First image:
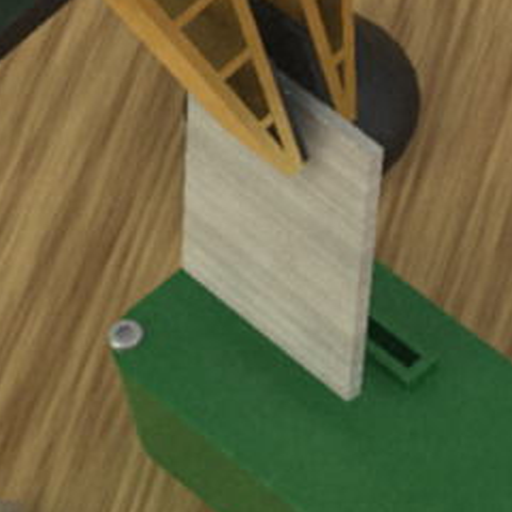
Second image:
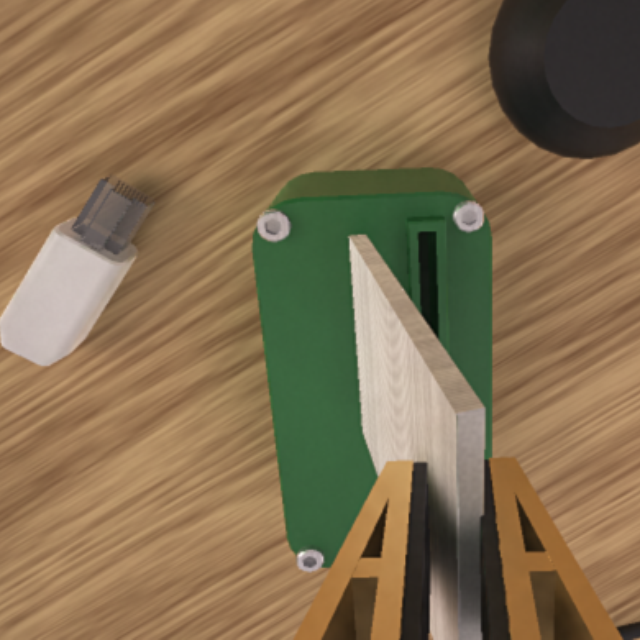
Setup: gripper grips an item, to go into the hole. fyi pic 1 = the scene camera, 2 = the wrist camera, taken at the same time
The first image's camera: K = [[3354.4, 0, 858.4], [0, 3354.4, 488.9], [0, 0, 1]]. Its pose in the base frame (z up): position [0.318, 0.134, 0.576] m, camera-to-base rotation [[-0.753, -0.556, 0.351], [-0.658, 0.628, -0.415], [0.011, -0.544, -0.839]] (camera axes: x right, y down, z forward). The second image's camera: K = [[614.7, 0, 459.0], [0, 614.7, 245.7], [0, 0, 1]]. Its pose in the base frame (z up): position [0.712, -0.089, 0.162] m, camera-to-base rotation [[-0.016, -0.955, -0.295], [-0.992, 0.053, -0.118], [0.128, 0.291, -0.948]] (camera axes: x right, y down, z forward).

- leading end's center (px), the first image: (270, 330)
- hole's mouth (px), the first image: (331, 298)
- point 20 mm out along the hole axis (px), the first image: (318, 237)
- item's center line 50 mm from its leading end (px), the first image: (281, 146)
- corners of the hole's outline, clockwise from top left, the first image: (241, 240), (256, 229), (422, 356), (408, 369)
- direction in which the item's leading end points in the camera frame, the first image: [-0.17, 0.64, 0.74]
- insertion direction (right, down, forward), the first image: [-0.01, 0.54, 0.84]
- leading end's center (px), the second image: (363, 337)
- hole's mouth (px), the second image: (430, 332)
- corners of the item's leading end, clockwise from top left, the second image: (348, 235), (365, 233), (376, 427), (362, 430)
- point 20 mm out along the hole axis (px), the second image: (438, 376)
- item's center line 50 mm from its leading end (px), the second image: (431, 488)
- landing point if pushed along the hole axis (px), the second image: (364, 331)
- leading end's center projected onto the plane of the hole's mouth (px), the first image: (272, 339)
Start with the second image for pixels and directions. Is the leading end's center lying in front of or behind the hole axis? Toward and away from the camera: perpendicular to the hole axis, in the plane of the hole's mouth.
in front
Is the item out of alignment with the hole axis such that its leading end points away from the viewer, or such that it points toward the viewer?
toward
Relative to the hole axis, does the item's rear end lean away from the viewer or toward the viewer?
away
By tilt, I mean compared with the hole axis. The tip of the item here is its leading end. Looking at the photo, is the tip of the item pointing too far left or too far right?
It's pointing too far left.
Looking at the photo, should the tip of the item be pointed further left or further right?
It should be pointed further right.
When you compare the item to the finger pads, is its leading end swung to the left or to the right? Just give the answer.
left
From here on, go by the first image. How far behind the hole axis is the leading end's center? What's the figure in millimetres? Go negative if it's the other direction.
-7.0
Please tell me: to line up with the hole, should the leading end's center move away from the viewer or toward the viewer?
away
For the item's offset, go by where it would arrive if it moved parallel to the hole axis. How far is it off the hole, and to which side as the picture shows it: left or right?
13.0 mm to the left
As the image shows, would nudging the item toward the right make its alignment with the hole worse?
No
